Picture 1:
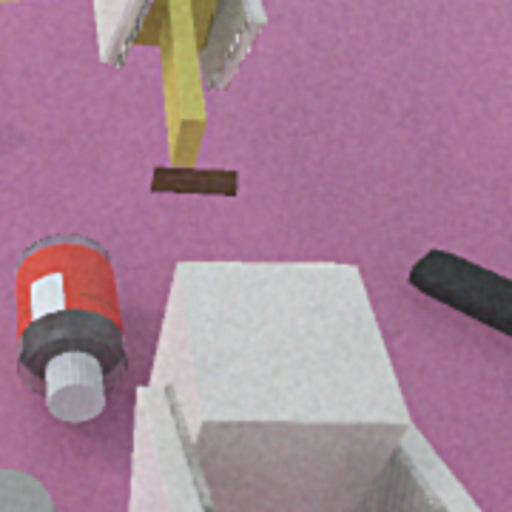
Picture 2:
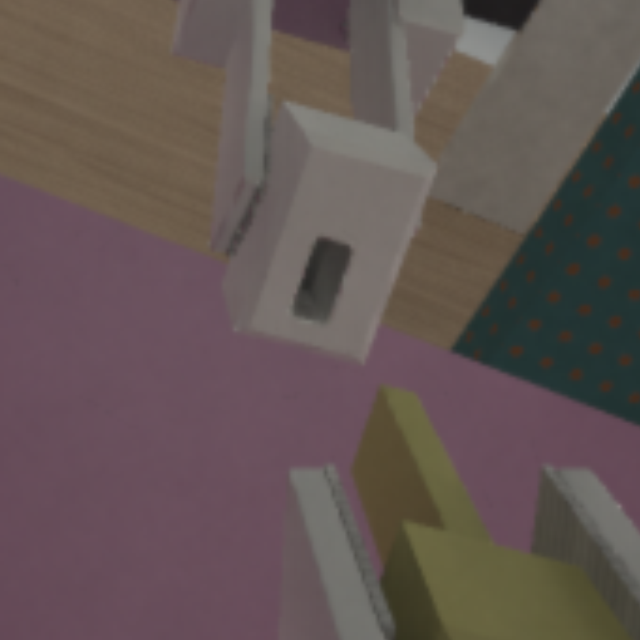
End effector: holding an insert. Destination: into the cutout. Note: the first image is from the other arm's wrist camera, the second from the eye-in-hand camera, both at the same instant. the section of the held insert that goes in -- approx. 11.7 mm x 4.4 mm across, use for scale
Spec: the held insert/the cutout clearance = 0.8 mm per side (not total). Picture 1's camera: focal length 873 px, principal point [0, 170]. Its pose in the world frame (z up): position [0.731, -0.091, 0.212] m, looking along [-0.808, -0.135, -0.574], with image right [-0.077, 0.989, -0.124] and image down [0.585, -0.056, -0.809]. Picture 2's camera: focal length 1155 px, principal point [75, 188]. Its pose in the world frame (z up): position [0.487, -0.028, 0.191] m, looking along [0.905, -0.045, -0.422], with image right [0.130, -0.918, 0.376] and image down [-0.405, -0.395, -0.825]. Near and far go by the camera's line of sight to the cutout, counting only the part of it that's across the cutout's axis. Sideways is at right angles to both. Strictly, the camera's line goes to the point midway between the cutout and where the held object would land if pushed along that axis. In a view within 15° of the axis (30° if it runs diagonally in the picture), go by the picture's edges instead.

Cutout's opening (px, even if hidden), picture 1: [233, 354]
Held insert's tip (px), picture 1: [188, 144]
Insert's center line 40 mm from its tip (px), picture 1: [172, 7]
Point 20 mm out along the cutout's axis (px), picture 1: [211, 243]
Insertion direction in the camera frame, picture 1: [-0.02, 0.71, -0.71]
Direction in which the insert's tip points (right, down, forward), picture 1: [-0.07, 0.73, -0.68]
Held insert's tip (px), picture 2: [382, 433]
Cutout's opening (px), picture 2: [322, 282]
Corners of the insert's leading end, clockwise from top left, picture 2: [380, 383], [416, 393], [385, 481], [349, 472]
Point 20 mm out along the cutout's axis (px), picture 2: [347, 334]
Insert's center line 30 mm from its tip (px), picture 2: [444, 578]
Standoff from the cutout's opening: 44.4 mm
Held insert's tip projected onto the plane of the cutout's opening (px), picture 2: [317, 293]
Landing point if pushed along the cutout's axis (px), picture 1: [231, 362]

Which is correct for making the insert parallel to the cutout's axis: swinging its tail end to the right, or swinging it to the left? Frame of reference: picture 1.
Left

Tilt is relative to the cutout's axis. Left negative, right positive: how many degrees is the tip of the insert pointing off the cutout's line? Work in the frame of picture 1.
-3°

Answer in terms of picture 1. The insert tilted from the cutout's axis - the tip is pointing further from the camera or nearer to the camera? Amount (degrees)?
Further, 1°

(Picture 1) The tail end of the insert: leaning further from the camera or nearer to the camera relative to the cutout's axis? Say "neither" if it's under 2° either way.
neither

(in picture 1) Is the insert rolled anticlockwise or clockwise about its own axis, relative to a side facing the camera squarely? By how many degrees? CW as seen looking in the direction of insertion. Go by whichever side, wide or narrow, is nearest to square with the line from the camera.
Anticlockwise, 15°

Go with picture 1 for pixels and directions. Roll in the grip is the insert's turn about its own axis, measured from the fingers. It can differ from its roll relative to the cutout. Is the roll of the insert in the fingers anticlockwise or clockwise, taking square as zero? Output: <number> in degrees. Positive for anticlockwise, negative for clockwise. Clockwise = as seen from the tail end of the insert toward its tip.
-14

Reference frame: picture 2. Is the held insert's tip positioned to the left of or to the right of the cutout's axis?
Left

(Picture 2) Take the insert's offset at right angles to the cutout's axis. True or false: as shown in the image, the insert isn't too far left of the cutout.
False

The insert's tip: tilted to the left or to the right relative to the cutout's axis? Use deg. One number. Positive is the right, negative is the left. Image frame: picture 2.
1
